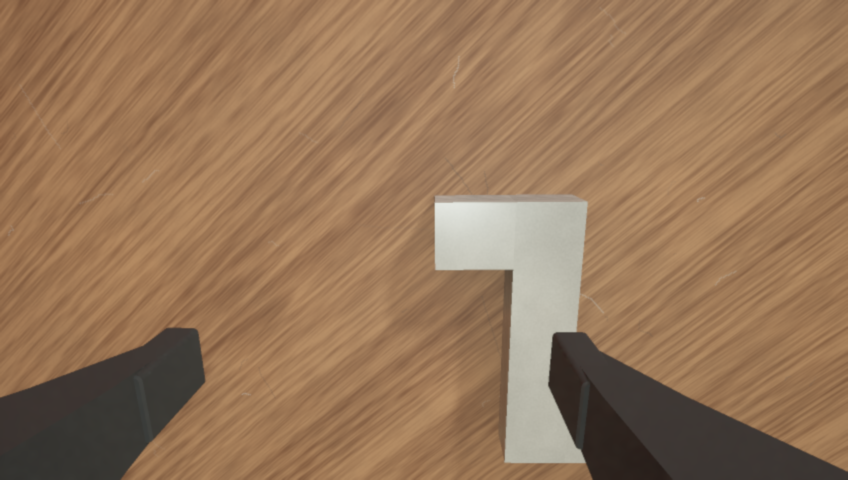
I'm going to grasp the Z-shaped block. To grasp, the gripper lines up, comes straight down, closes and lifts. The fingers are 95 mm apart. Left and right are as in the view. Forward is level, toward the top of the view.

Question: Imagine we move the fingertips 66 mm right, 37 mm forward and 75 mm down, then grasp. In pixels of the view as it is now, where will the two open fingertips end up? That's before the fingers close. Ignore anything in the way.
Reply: [439, 186] and [667, 187]

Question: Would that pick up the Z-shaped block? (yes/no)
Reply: no

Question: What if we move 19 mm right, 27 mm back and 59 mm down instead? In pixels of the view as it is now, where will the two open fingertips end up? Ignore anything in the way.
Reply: [328, 341] and [551, 344]

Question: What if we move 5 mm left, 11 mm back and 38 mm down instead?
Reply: [248, 329] and [505, 331]

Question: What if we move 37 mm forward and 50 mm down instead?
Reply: [261, 194] and [520, 196]

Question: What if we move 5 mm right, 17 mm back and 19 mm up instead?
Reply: [189, 461] and [585, 468]

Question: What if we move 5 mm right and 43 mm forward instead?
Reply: [198, 199] and [582, 201]

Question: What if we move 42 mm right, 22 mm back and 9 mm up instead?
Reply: [351, 448] and [714, 454]

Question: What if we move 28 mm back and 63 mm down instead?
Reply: [287, 338] and [505, 341]
